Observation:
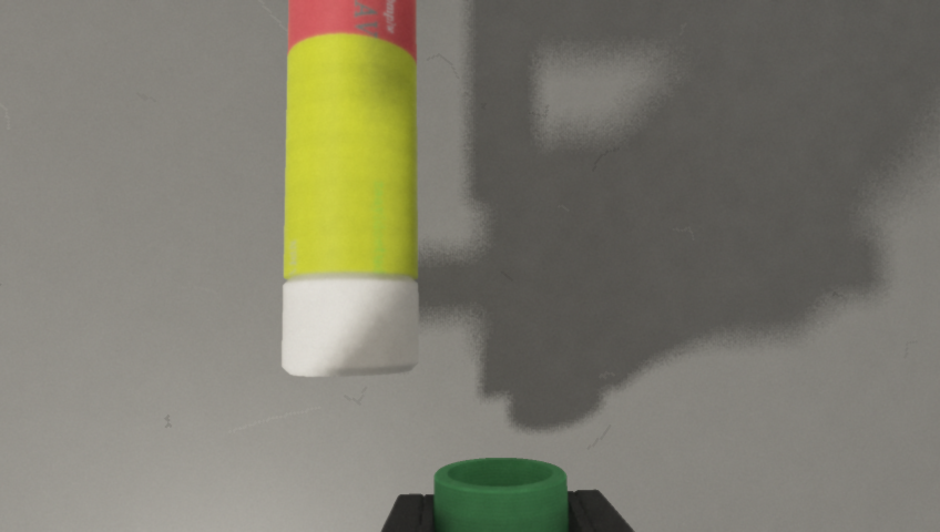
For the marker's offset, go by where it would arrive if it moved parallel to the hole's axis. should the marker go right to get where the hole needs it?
yes
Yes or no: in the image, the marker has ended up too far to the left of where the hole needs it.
Yes
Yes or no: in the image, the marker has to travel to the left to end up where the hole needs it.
No
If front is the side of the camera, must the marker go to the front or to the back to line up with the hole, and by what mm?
To the back, 24.9 mm.
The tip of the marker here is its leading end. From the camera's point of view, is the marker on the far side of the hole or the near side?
The near side
